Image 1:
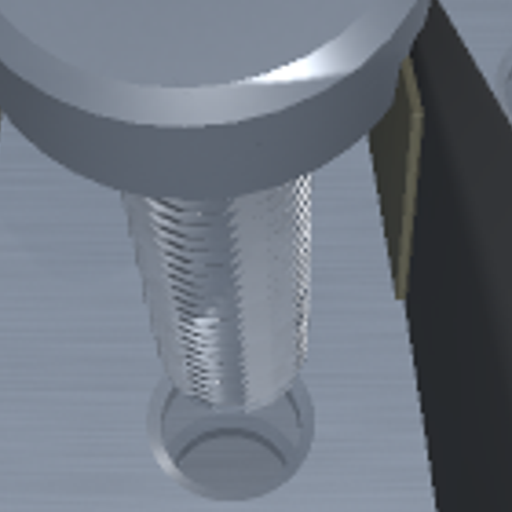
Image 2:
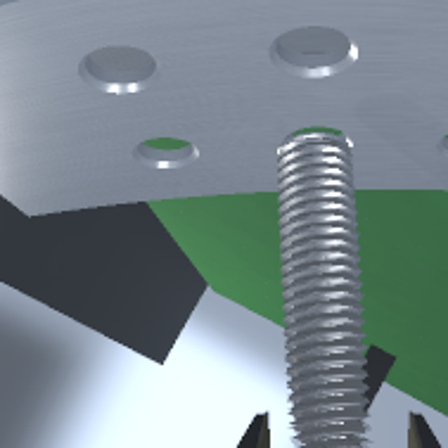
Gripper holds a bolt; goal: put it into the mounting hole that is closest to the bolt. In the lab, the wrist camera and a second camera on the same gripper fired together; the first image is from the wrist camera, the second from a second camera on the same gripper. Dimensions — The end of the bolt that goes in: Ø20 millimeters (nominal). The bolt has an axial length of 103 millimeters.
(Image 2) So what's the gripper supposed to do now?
It's lined up and straight, so push it straight in.
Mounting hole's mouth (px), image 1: [230, 420]
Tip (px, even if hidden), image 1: [232, 342]
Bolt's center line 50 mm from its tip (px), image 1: [216, 184]
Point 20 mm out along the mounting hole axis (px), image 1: [230, 376]
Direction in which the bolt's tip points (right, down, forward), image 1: [0.06, 0.49, 0.87]
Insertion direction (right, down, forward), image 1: [0.03, 0.52, 0.85]
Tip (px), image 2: [313, 149]
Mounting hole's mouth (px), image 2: [313, 53]
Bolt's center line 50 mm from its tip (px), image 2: [324, 332]
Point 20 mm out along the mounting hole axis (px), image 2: [314, 110]
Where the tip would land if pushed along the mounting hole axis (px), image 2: [312, 53]
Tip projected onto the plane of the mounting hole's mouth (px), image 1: [232, 419]
